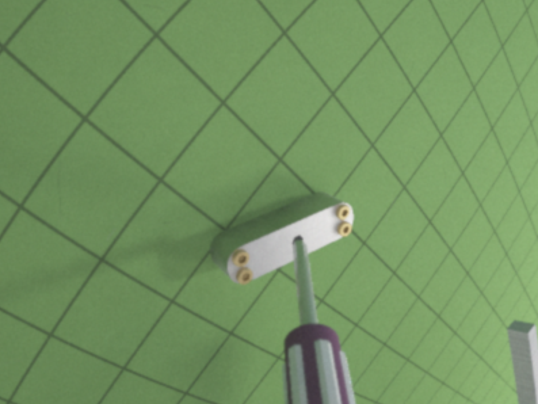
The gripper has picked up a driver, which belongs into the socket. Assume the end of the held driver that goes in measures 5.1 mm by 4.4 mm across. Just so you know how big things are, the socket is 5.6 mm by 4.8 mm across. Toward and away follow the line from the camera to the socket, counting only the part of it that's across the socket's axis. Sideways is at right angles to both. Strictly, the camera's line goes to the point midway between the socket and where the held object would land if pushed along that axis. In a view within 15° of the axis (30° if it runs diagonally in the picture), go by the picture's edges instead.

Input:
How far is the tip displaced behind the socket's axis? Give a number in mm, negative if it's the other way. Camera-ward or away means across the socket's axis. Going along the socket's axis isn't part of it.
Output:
-8.9

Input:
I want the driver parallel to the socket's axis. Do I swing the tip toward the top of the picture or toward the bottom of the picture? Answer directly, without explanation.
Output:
Down

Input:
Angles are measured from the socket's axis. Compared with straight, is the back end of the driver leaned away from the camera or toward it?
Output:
Toward the camera

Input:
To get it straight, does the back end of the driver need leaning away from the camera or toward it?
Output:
Away from the camera

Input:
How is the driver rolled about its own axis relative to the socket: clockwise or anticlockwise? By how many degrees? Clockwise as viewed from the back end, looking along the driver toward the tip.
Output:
Can't tell exactly from this view: somewhere between 13 degrees clockwise and 20 degrees anticlockwise. A closer look or another angle would help.
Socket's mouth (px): (297, 241)
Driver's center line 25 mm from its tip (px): (304, 290)
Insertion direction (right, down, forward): [-0.63, -0.31, 0.72]

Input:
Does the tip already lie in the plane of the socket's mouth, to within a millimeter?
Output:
No
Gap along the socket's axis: 11.5 mm
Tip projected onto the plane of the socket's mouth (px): (281, 233)
